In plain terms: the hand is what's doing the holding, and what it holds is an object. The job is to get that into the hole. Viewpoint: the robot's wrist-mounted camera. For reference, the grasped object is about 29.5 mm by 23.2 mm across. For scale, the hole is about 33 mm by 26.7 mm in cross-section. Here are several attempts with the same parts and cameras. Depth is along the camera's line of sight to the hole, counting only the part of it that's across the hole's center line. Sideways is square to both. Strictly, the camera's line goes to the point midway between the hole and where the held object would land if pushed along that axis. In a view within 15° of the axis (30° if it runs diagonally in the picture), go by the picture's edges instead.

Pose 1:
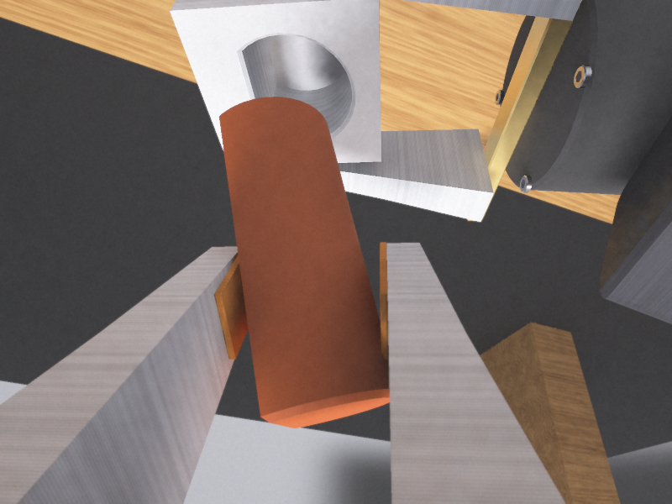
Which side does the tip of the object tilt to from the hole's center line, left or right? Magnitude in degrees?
left, 18°
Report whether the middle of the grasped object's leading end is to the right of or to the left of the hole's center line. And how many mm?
left, 3.4 mm
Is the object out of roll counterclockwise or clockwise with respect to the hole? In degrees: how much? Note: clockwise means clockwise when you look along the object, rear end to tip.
0°
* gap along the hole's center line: 18.9 mm

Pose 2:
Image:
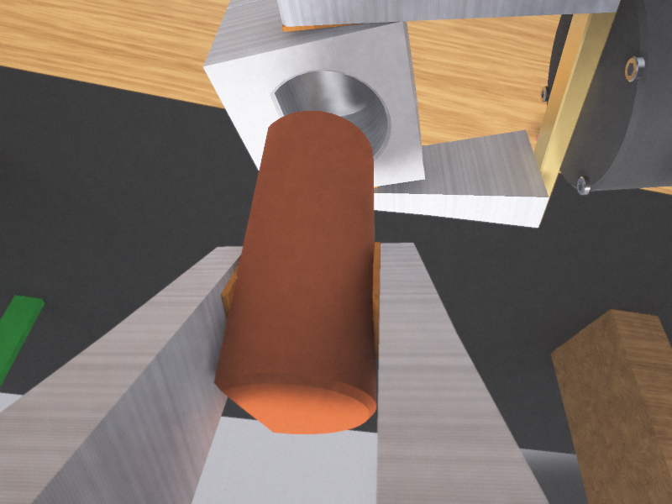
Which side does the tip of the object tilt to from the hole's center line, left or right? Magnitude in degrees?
0°
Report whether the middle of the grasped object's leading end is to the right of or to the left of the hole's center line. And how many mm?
left, 1.9 mm
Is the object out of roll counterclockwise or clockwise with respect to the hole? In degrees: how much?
clockwise, 1°
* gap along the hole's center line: 10.4 mm

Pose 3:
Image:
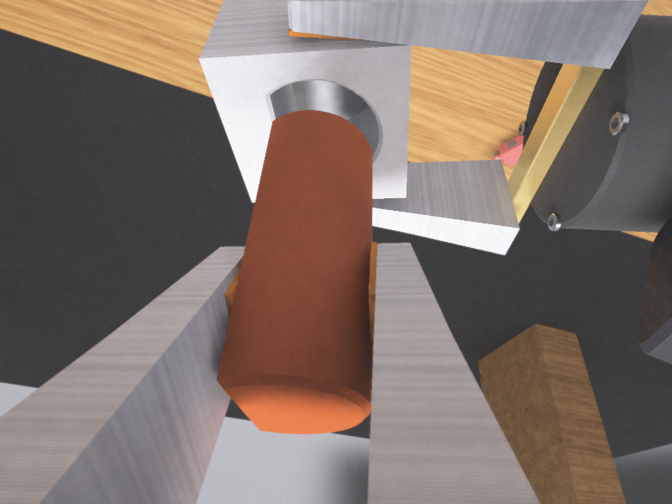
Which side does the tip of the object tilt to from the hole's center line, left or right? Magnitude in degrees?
0°
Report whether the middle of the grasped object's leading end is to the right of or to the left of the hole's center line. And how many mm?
0.0 mm
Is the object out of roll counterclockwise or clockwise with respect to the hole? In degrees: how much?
0°
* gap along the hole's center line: 7.0 mm

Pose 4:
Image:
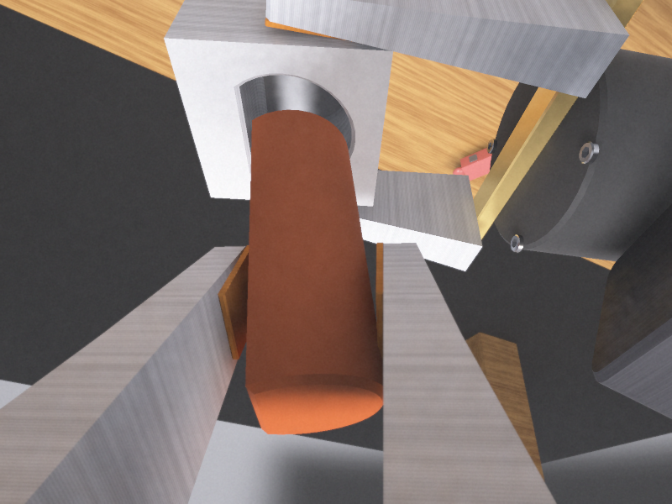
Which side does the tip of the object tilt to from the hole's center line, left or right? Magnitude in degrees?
left, 8°
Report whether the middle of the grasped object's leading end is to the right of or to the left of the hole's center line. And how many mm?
right, 1.9 mm
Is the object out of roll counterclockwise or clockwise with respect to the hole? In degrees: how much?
clockwise, 1°
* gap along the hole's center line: 2.6 mm

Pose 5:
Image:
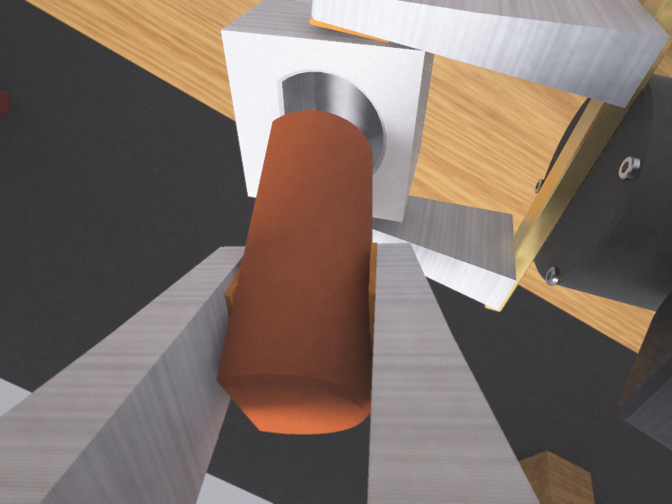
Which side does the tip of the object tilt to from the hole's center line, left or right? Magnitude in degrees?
left, 15°
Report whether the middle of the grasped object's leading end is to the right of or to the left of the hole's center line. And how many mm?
right, 1.3 mm
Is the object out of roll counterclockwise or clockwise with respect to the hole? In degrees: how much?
counterclockwise, 4°
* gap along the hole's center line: 6.2 mm

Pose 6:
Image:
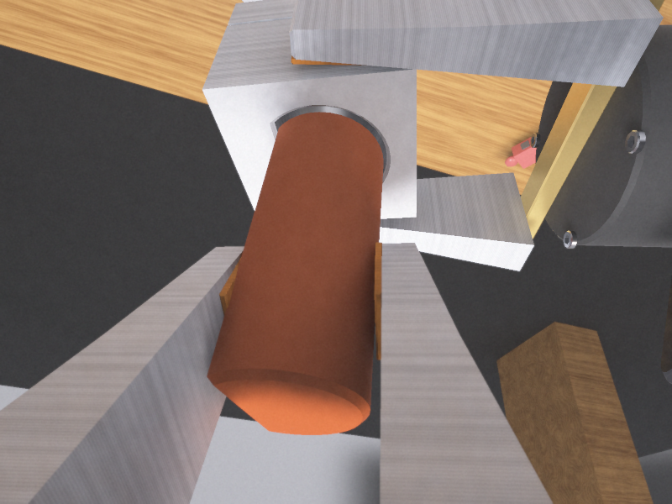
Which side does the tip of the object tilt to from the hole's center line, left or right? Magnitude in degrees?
right, 3°
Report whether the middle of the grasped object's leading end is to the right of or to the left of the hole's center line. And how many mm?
right, 0.6 mm
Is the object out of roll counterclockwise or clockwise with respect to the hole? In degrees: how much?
counterclockwise, 7°
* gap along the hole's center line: 0.8 mm

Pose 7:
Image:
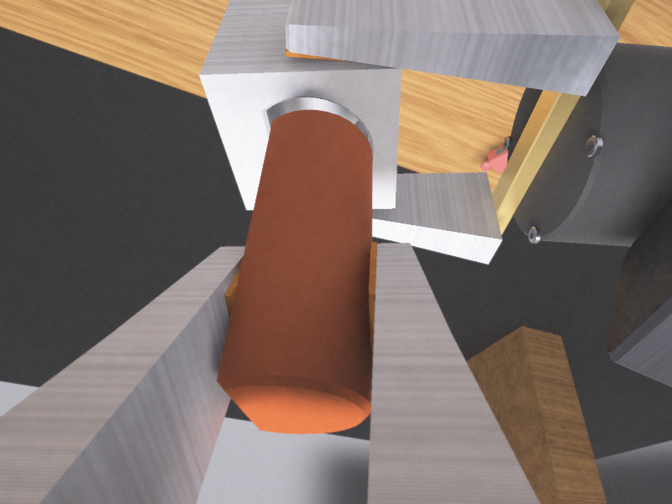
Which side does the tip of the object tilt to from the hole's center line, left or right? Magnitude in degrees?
0°
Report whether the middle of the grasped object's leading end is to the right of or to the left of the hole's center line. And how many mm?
right, 1.3 mm
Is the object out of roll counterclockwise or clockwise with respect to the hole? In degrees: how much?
counterclockwise, 2°
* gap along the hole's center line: 8.3 mm

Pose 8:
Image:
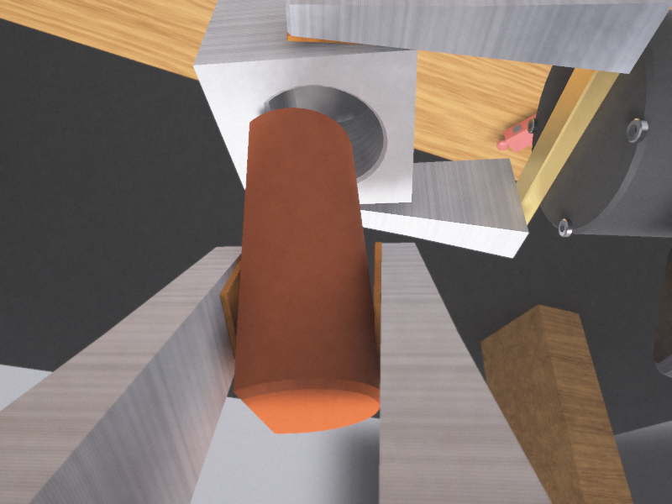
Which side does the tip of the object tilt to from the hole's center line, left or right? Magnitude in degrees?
left, 7°
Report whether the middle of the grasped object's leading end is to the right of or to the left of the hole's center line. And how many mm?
left, 5.8 mm
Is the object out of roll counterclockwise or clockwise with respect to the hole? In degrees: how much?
0°
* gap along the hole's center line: 2.2 mm
